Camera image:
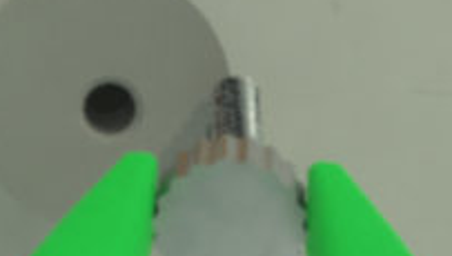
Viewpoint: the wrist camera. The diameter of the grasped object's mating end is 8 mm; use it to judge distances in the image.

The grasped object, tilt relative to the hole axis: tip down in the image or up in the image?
Up
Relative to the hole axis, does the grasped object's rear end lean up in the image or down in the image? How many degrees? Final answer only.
Down, 14 degrees
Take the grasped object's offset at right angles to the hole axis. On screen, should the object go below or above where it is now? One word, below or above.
below
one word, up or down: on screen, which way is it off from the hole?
up
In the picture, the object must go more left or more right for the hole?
More left
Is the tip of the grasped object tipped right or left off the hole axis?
Right
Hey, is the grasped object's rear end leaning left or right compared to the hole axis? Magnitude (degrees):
Left, 8 degrees
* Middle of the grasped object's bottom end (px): [235, 98]
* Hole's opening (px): [109, 110]
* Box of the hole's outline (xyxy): [83, 83, 136, 136]
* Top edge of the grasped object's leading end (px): [235, 75]
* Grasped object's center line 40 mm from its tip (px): [230, 213]
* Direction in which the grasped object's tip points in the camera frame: [0.06, -0.35, 0.94]
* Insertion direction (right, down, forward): [-0.08, -0.12, 0.99]
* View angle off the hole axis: 8 degrees
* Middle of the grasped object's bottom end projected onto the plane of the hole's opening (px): [234, 96]
